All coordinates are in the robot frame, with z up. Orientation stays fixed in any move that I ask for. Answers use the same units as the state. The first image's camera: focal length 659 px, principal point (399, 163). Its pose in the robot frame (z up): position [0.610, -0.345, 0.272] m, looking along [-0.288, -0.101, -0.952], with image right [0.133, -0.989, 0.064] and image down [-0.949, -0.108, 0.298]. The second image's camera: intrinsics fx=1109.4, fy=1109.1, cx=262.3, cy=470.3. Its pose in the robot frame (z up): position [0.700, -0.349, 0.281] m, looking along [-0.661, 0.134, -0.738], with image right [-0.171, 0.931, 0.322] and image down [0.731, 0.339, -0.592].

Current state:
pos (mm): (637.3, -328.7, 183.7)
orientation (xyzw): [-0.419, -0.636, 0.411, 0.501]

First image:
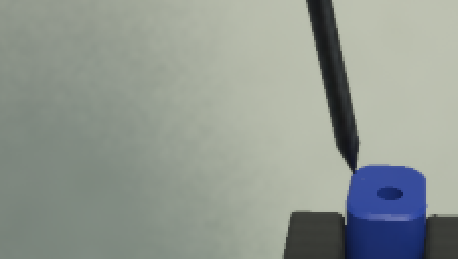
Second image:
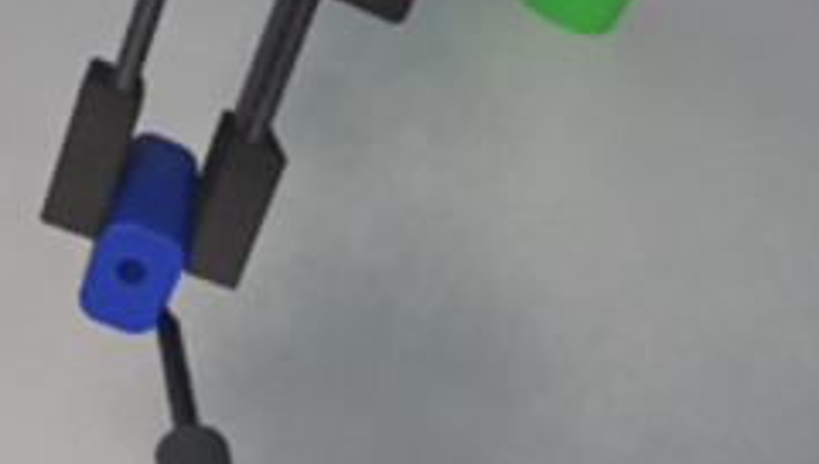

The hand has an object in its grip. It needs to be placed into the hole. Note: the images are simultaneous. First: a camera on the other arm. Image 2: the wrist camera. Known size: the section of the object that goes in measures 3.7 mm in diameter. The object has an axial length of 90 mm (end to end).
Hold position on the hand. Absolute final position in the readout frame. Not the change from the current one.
(637.3, -328.7, 183.7)

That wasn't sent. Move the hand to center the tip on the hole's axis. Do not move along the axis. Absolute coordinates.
(637.6, -334.6, 185.9)
